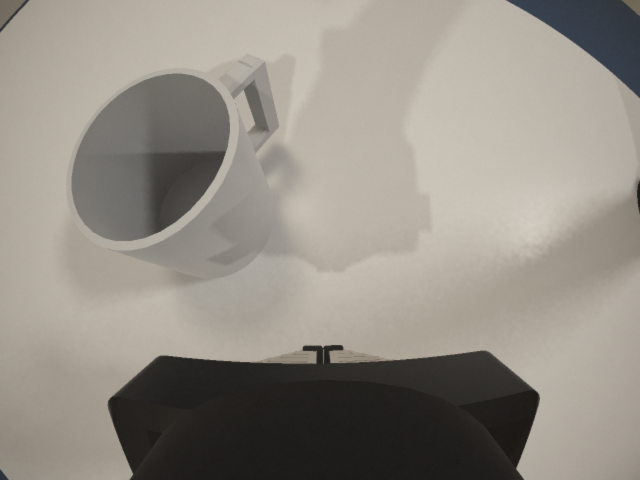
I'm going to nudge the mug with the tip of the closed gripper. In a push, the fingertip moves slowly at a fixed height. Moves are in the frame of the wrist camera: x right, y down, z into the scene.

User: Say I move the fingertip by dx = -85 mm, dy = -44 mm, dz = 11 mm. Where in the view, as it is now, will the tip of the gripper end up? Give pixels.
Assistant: [150, 252]

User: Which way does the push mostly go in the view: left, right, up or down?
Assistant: left

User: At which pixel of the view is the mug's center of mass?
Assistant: [196, 185]

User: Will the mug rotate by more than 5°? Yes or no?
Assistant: Yes
